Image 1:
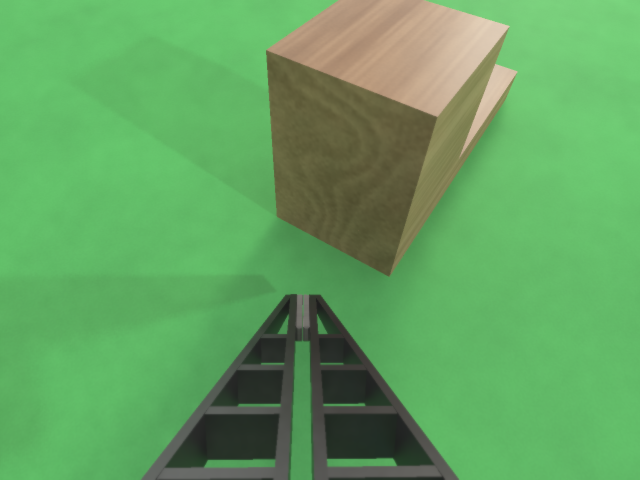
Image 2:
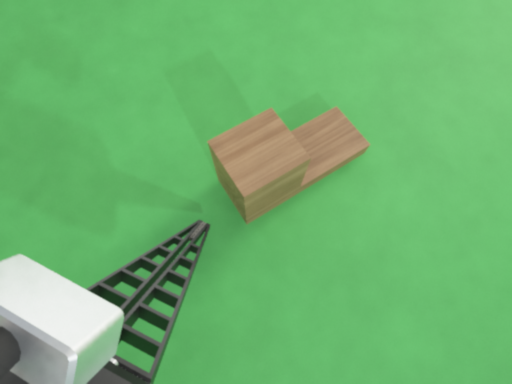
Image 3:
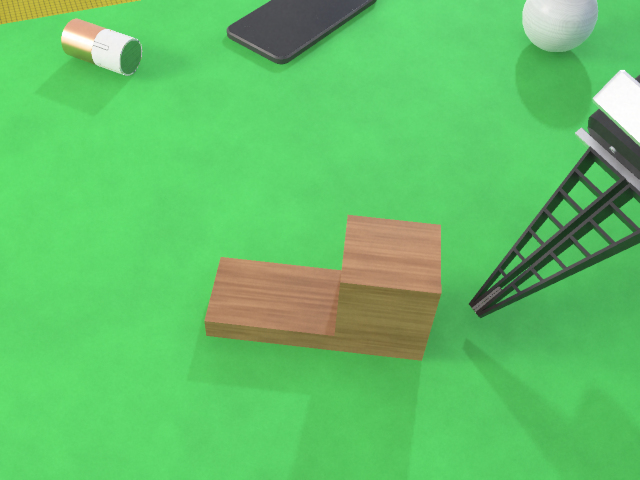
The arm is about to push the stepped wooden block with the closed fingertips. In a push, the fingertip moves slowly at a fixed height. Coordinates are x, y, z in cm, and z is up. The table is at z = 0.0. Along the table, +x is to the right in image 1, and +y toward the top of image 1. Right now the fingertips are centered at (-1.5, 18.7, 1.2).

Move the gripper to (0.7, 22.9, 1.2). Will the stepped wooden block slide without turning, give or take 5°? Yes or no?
Yes

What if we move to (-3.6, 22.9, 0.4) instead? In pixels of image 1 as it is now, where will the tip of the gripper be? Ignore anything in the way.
(251, 216)
